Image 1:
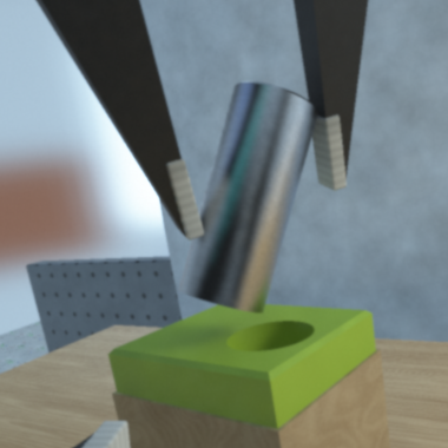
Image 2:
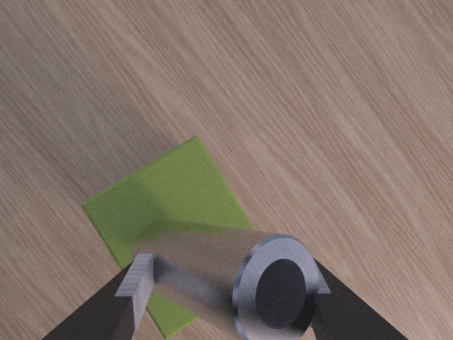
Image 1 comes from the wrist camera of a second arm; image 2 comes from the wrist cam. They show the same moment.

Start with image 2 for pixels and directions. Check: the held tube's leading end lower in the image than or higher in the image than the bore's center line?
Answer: higher
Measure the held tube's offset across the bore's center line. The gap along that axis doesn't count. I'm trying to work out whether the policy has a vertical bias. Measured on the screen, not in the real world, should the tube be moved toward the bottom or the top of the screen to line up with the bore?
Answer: Bottom
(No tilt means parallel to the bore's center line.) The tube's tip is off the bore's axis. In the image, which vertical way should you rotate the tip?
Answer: Up
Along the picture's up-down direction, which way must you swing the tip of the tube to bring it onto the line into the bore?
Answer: Upward
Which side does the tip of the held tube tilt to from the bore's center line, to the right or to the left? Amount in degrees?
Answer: left, 26°
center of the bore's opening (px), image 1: (270, 334)
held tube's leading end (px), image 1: (221, 301)
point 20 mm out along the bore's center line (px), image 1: (261, 276)
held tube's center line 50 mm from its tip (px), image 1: (261, 155)
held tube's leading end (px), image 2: (165, 254)
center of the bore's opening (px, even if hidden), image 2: (193, 267)
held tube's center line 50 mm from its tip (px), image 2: (236, 278)
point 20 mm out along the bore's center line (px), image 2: (196, 280)
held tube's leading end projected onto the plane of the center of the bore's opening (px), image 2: (166, 248)
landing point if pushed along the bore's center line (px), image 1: (227, 337)
